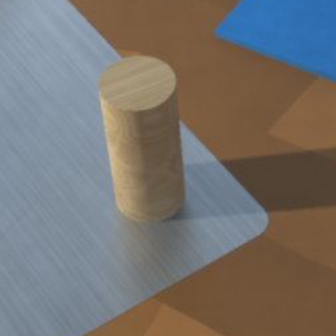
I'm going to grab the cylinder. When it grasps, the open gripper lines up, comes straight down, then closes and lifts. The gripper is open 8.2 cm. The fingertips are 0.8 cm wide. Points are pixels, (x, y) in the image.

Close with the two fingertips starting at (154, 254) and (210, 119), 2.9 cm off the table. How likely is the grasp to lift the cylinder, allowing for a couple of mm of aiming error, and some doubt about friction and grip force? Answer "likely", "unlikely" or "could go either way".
unlikely
